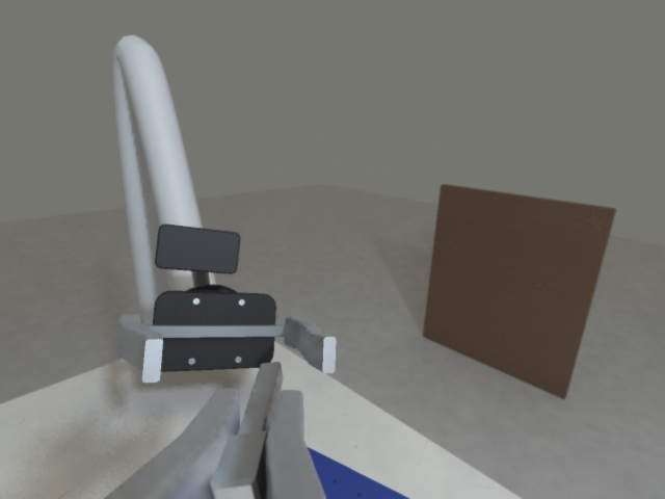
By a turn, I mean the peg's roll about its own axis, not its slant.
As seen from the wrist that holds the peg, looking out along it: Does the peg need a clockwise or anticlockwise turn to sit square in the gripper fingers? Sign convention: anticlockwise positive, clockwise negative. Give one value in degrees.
-10.1
